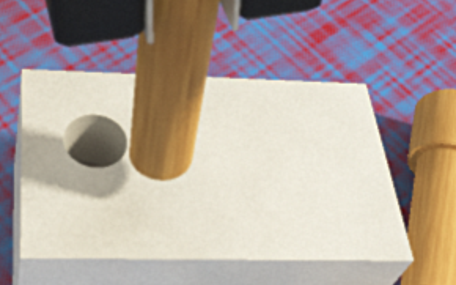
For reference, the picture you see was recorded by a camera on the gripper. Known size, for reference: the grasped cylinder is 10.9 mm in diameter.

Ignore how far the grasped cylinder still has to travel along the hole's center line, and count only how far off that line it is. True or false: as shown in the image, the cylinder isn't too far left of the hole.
True
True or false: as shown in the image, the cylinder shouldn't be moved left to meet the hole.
False
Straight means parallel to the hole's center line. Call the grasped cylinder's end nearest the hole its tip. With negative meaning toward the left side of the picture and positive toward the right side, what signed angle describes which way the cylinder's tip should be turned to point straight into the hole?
-6°
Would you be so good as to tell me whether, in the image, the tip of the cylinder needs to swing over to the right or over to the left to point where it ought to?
It needs to swing 6° over to the left.
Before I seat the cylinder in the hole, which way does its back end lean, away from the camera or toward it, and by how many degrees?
Away from the camera, by 2 degrees.
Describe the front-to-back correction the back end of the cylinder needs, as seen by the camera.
Leaning toward the camera
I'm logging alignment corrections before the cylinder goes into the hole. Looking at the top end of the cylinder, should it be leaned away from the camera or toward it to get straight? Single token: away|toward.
toward
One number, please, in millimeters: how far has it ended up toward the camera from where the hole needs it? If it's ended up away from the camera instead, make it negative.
+6.1 mm
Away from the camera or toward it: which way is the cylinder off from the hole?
toward
